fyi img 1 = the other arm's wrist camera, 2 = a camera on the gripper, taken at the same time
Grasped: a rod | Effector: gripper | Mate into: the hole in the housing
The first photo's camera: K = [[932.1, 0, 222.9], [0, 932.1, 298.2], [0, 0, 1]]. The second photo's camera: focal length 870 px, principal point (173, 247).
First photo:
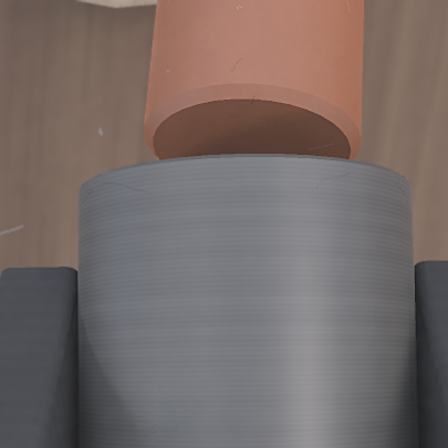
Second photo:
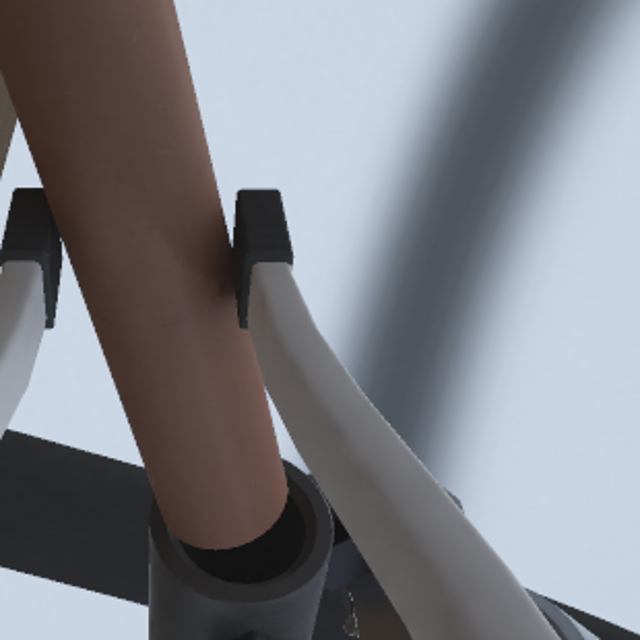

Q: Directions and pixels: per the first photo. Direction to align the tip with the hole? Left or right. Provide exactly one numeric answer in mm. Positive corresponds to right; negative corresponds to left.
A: -0.9
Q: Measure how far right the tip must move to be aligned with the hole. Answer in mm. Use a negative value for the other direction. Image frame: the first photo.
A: -0.9
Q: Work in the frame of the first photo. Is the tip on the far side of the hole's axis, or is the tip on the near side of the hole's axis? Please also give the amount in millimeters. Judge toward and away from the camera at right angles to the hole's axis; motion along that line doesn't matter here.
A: far side, 3.5 mm
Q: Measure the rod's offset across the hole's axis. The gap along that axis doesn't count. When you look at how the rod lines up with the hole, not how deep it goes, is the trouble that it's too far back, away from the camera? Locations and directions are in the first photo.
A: Yes
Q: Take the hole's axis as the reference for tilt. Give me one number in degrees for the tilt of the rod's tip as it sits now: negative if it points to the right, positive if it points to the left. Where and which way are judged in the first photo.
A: +4°
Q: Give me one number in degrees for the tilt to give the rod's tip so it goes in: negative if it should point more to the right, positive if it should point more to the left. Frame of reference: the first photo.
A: -4°
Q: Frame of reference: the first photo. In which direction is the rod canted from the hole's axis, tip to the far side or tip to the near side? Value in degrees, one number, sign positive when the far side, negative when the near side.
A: -14
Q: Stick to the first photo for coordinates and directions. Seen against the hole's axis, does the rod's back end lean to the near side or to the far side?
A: far side
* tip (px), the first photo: (251, 150)
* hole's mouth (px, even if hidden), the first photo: (244, 191)
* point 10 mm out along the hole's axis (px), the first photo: (242, 101)
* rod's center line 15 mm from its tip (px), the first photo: (258, 37)
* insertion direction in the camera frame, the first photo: [0.01, 1.00, -0.08]
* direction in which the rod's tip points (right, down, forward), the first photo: [-0.07, 0.95, -0.32]
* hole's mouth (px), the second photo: (241, 518)
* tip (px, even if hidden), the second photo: (224, 498)
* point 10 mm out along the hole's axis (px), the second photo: (245, 486)
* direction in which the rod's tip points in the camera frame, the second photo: [0.23, 0.81, 0.54]
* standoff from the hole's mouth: 5.3 mm
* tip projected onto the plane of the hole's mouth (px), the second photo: (223, 514)
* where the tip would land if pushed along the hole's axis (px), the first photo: (251, 197)
